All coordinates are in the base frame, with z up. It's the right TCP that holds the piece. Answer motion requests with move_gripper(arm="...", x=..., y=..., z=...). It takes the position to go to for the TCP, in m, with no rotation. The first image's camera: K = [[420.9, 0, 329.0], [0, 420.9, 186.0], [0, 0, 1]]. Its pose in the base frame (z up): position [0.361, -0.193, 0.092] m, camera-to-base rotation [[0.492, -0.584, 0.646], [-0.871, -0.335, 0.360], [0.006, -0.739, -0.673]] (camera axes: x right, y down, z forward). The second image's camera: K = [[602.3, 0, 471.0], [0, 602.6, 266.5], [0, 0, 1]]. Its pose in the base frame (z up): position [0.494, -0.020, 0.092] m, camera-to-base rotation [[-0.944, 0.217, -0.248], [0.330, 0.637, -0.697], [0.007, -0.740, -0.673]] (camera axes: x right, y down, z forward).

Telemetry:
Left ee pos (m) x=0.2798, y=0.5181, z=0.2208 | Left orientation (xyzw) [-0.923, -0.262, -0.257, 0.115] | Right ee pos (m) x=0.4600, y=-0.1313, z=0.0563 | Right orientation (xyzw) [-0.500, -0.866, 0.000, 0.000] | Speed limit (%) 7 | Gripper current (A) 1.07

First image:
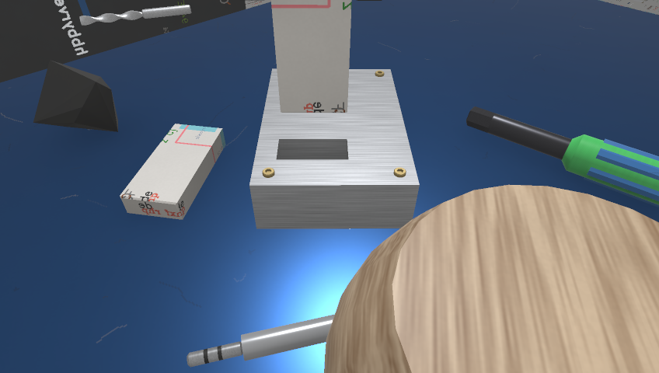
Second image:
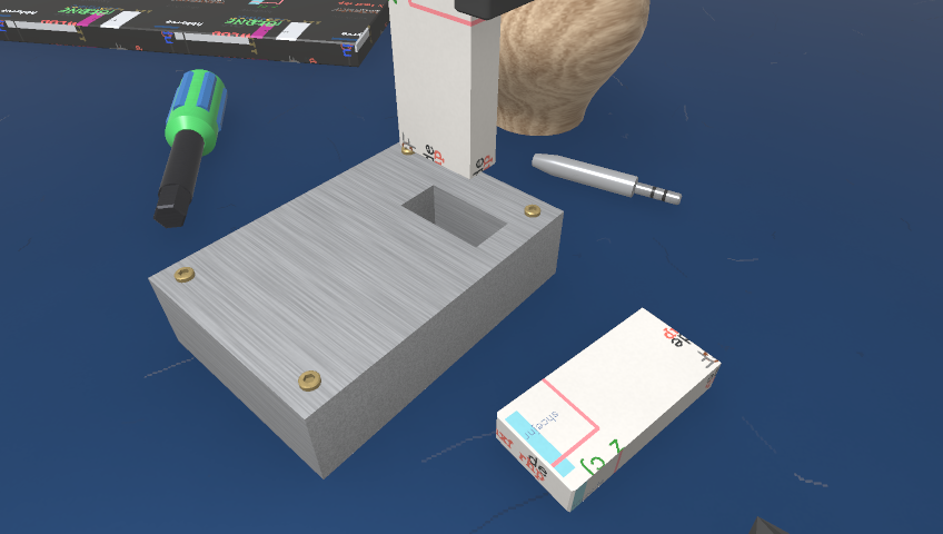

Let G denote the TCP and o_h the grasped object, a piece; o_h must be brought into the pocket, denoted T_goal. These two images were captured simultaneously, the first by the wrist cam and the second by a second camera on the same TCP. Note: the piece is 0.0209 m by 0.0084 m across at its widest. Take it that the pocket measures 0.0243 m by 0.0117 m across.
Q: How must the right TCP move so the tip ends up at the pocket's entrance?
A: move_gripper(arm="right", x=0.4587, y=-0.1311, z=0.0398)
